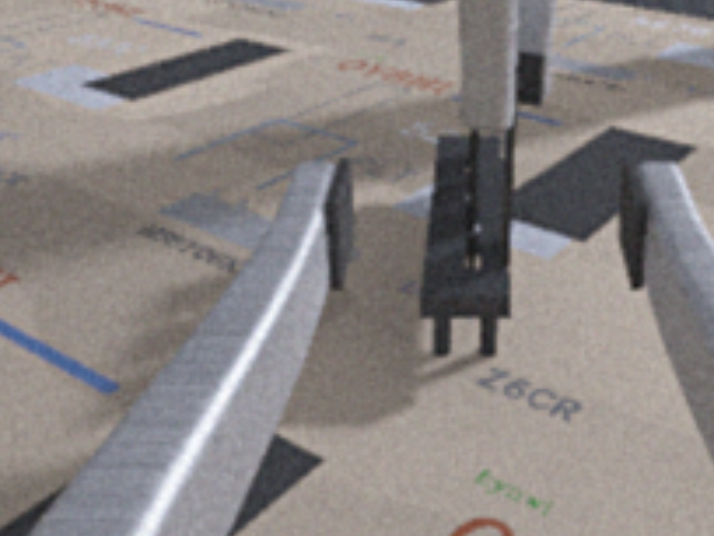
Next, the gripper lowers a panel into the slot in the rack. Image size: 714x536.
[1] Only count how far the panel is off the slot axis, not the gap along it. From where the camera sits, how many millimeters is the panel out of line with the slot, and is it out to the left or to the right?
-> 9 mm, to the right
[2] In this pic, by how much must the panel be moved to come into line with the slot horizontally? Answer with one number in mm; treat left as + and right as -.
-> +9 mm
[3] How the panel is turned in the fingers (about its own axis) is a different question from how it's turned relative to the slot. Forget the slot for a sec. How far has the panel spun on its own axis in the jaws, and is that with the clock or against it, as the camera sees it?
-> 23 degrees against the clock
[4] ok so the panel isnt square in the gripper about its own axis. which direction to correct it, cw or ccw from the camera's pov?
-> cw
